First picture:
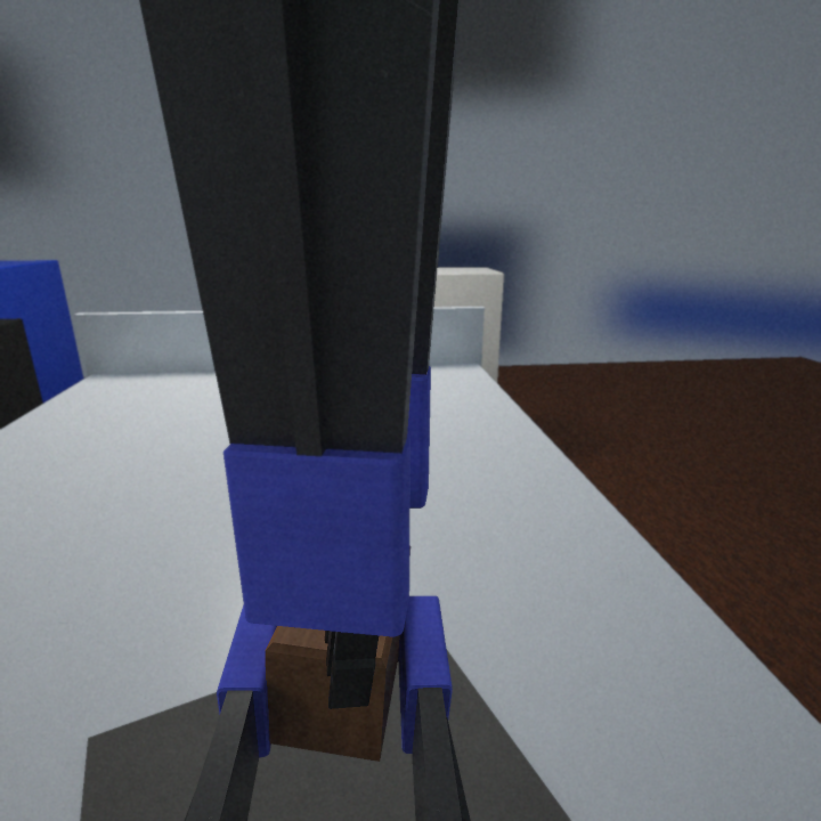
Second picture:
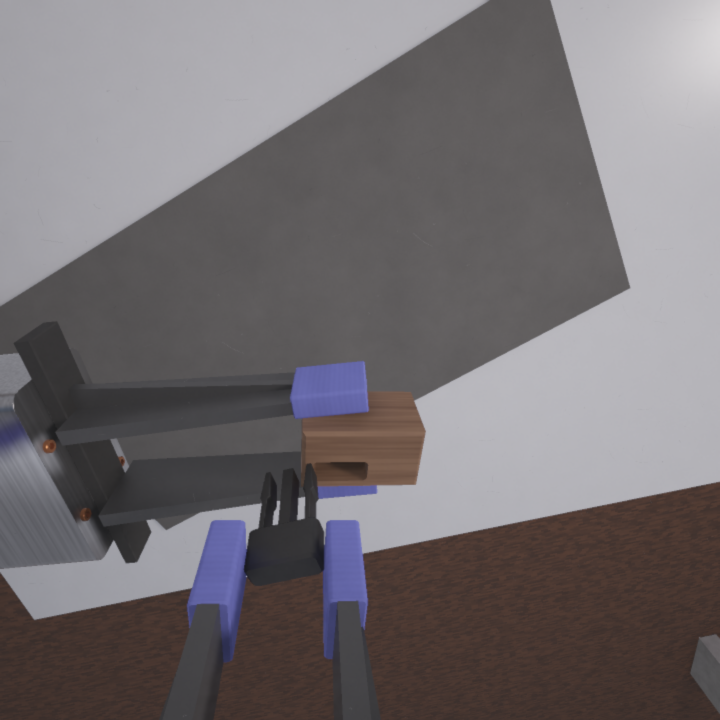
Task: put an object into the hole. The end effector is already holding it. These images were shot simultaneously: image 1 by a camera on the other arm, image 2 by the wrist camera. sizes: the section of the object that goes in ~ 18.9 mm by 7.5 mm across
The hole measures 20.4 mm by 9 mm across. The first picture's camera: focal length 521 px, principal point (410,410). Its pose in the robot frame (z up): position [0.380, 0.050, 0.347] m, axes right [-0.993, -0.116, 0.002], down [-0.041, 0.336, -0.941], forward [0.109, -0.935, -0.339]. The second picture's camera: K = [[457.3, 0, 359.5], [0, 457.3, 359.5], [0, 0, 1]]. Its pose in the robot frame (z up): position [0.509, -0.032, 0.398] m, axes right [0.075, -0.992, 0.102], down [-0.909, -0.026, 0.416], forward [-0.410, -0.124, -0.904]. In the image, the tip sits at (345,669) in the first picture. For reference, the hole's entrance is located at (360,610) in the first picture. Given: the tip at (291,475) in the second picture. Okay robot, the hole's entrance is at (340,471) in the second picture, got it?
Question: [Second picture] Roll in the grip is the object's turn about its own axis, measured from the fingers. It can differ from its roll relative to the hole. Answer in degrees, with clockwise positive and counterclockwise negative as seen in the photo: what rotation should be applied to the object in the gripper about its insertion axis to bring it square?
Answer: +18°
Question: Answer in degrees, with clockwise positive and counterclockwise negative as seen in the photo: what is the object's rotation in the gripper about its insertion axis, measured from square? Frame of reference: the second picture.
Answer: -18°
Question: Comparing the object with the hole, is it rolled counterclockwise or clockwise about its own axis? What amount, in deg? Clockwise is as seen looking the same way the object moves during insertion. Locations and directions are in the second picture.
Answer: 18° counterclockwise
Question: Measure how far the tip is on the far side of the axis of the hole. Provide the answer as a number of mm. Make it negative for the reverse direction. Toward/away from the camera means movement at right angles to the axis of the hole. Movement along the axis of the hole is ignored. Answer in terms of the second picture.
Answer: 0
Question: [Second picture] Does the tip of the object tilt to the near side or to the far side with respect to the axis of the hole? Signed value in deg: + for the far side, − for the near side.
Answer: -4
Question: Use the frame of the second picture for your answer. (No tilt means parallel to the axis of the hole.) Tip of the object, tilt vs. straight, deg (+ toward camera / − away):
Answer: 4°
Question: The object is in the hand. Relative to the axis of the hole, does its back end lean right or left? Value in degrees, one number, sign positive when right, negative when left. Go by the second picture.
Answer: -2
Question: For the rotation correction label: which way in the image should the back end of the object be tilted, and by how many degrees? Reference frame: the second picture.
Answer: Right, 2°
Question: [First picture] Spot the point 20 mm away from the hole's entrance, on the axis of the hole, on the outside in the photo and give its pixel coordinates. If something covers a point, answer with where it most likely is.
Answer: (363,536)
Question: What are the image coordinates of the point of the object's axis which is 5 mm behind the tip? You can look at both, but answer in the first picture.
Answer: (347,650)
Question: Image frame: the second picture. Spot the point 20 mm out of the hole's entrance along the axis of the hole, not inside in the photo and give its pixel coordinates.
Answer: (344,513)
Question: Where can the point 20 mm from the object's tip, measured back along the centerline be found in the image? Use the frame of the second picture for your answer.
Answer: (288,521)
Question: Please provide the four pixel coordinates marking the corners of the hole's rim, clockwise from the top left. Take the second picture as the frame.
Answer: (312,462), (368,461), (366,480), (312,481)
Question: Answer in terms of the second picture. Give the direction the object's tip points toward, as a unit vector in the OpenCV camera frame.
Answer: [-0.07, -0.54, 0.84]
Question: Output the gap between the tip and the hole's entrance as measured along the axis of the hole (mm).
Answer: 1
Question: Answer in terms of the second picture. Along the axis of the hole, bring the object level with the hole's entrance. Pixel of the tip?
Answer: (291,473)
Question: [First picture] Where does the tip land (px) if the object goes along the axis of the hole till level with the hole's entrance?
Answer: (345,672)
